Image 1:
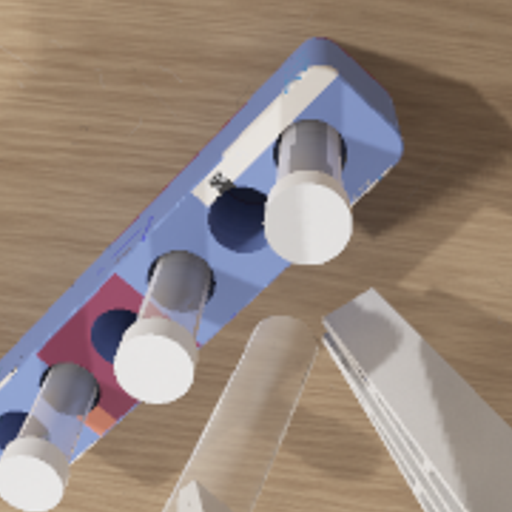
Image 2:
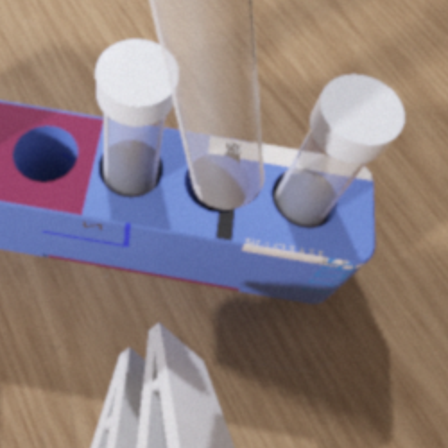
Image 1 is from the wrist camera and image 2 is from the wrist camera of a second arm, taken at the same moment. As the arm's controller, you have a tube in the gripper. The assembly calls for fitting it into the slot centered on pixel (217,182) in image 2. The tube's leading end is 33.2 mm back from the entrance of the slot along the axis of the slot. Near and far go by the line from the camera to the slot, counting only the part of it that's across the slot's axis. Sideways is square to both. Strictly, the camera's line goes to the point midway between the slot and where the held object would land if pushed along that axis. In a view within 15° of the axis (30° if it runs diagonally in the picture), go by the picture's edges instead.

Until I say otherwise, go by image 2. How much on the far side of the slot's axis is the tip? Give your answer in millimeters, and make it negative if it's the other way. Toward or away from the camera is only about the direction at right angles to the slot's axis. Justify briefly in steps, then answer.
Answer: Image 2: tip at x=228, y=181, slot at x=217, y=182
Image 1: tip at x=287, y=339, slot at x=243, y=220
Let g be the gap along the axis, d the offset away from image 2's camera, and s the offset to the right in image 2
s ≈ 2.2 mm
In image 2 it looks 1.0 mm out along the axis: 0.47 g + 0.88 d - 0.01 s = 1.0
In image 1 it looks 22.1 mm out along the axis: 0.39 g - 0.64 d - 0.66 s = 22.1
Solving: g = 33.2 mm, d = -16.6 mm
Final answer: -16.6
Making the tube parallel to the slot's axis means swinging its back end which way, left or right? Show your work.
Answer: Tip at x=228, y=181
30 mm back along its center line: x=213, y=77
If it were straight, that would be at x=262, y=91
The difference has a component of 51.7 px left
At about 6.6 px/mm, that's 51.7 / 6.6 = 7.8 mm
Its back end leans asin(7.8 / 30) = 15° that way, so its tip points right
Final answer: Right
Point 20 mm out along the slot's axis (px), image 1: x=236, y=256
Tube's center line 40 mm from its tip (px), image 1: x=225, y=474
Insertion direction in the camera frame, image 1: [0.17, -0.39, 0.90]
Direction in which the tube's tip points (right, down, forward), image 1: [0.38, -0.50, 0.78]
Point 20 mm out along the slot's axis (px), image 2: x=230, y=142
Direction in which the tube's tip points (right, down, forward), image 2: [0.19, 0.58, 0.79]
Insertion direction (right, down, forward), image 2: [-0.05, 0.50, 0.86]
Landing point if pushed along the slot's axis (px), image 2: x=205, y=243
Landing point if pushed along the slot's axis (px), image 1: x=292, y=269
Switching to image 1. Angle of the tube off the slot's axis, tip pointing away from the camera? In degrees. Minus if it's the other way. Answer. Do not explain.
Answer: -10
